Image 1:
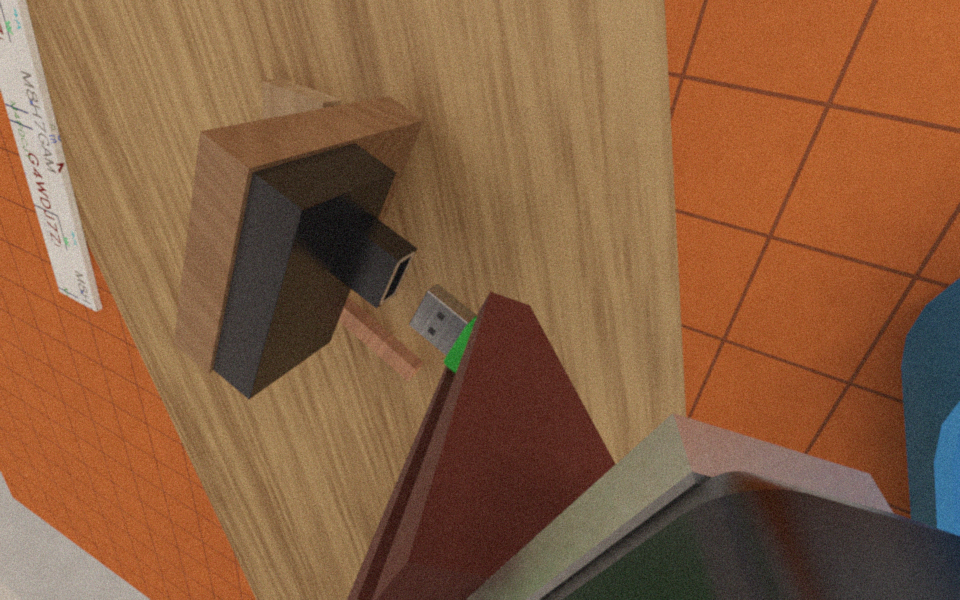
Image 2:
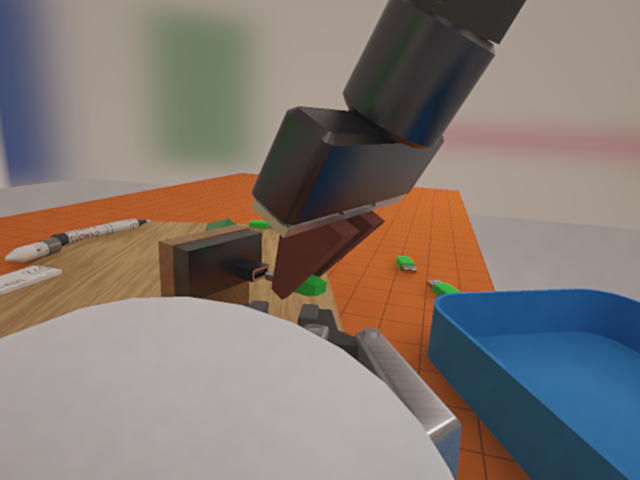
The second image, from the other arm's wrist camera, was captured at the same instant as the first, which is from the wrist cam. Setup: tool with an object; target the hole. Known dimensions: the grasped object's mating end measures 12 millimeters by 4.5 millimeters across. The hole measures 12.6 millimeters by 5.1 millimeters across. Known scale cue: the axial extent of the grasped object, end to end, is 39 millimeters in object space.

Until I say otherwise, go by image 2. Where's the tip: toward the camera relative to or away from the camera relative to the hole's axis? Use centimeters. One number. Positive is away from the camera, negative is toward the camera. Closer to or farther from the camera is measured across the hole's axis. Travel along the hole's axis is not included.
-0.07
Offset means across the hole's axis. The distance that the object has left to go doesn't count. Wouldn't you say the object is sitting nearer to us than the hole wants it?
Yes
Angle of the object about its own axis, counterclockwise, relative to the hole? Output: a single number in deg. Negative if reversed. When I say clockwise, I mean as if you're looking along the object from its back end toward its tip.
1
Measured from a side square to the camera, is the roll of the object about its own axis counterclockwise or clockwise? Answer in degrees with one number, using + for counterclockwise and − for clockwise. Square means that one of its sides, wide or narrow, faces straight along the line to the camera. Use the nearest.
26
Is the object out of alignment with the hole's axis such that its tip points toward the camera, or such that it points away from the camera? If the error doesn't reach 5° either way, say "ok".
ok
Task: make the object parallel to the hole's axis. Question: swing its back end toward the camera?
No
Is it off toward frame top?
Yes
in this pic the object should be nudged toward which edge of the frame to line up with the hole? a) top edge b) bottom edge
b
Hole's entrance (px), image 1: (396, 278)
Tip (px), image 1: (422, 304)
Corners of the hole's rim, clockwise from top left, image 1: (399, 263), (411, 255), (394, 293), (382, 301)
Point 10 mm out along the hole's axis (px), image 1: (429, 303)
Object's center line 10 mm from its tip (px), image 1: (455, 331)
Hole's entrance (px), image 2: (260, 273)
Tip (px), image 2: (271, 274)
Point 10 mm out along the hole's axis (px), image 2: (272, 276)
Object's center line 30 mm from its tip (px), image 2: (308, 285)
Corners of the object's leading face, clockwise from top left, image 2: (264, 273), (277, 268), (277, 275), (264, 280)
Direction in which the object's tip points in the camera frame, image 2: [-0.80, -0.18, 0.57]
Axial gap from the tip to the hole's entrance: 0.90 cm
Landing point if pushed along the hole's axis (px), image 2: (260, 270)
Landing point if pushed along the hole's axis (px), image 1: (392, 281)
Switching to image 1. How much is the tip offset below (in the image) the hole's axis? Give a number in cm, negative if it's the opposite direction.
0.11
